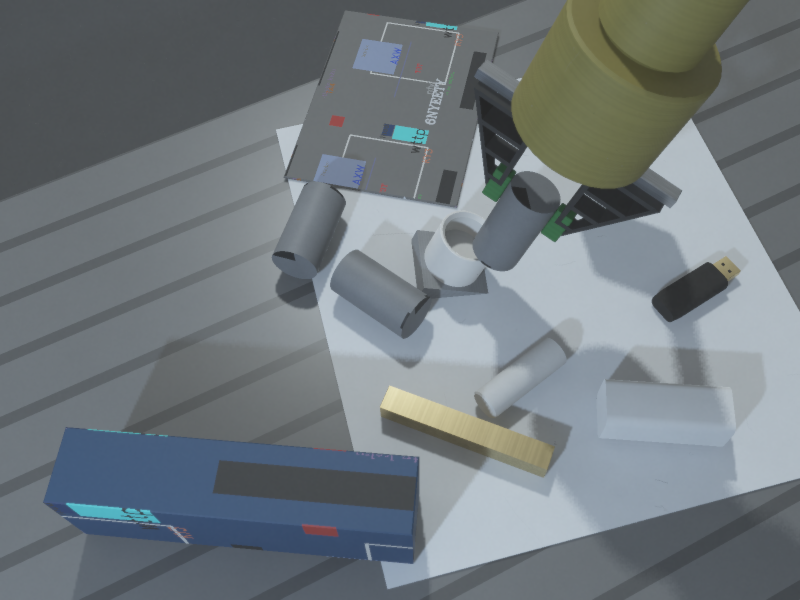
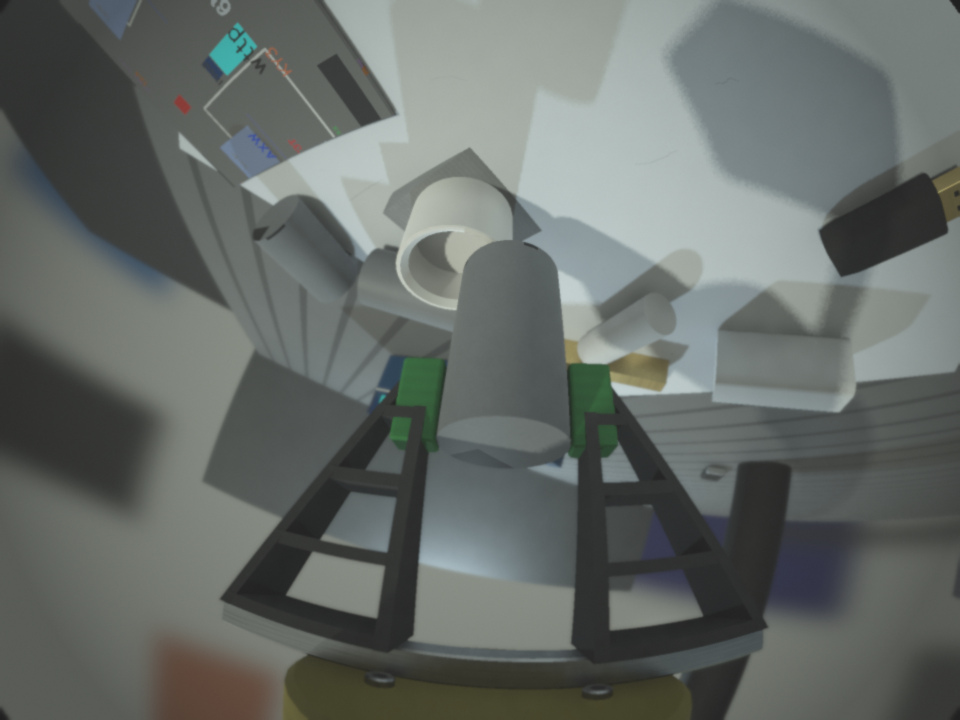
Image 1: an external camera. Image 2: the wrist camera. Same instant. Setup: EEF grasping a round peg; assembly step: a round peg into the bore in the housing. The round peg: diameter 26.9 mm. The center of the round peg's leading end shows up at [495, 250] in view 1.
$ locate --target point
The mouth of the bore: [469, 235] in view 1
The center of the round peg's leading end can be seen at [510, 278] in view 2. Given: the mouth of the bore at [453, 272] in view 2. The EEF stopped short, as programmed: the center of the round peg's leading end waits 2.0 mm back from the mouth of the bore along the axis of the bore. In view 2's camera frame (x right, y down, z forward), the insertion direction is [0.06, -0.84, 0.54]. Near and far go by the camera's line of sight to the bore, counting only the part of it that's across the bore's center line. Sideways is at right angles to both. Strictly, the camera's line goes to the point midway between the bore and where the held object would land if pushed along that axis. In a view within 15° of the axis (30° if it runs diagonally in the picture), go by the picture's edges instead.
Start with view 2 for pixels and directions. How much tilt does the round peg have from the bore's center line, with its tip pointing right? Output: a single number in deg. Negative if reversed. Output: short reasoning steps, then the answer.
Tip at [510, 278]
30 mm back along its center line: [507, 366]
If it were straight, that would be at [509, 370]
The difference has a component of 3.0 px left
At about 4.34 px/mm, that's 3.0 / 4.34 = 0.7 mm
Its tail end leans asin(0.7 / 30) = 1° that way, so its tip points right
Answer: 1

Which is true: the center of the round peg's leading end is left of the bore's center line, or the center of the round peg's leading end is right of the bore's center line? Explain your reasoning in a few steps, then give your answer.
Tip at [510, 278], bore at [453, 272]
Gap along the axis ≈ 2.0 mm
Pushed straight in, it lands at [510, 274]
Its miss has a component of 57.0 px right
Scale that way ≈ 3.52 px/mm
Offset = 57.0 / 3.52 = 16.2 mm
Answer: Right

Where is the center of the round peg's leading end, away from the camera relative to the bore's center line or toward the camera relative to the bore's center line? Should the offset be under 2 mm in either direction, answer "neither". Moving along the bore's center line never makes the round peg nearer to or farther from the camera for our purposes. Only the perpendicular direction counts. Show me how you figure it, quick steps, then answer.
View 2: tip at [510, 278], bore at [453, 272]
View 1: tip at [495, 250], bore at [469, 235]
Let g be the gap along the axis, d the offset away from view 2's camera, and s the offset to the right in view 2
s ≈ 16.2 mm
In view 2 it looks -0.9 mm out along the axis: 0.7 g + 0.71 d - 0.08 s = -0.9
In view 1 it looks 0.8 mm out along the axis: 0.67 g - 0.74 d - 0.09 s = 0.8
Solving: g = 1.9 mm, d = -1.3 mm
Answer: neither

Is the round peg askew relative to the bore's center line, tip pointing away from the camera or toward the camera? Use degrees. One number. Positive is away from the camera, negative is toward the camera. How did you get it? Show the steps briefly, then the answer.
If it were straight, the round peg would be seen about 44° from end-on
It's seen about 41° from end-on
Its tail end leans 44 - 41 = 3° toward the camera, so its tip points away from the camera
Answer: 3
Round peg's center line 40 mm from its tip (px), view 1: [527, 204]
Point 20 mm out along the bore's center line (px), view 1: [483, 214]
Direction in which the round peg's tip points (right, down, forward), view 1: [-0.31, 0.53, 0.79]
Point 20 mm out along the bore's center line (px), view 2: [445, 327]
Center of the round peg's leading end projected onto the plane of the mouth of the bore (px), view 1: [494, 252]
